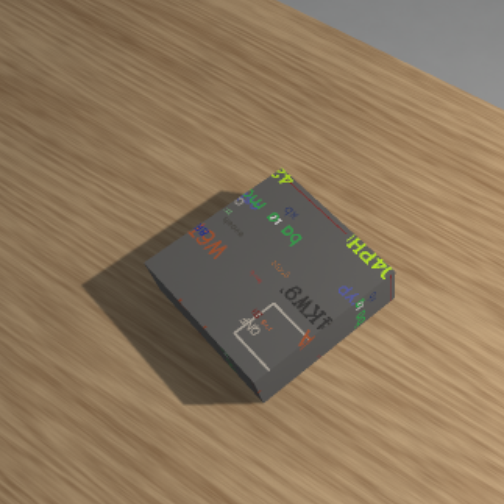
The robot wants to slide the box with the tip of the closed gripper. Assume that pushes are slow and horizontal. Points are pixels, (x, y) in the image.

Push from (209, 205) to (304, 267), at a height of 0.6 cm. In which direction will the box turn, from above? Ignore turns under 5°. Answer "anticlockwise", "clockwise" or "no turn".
clockwise

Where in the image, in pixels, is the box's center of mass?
(273, 281)

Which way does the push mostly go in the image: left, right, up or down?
right
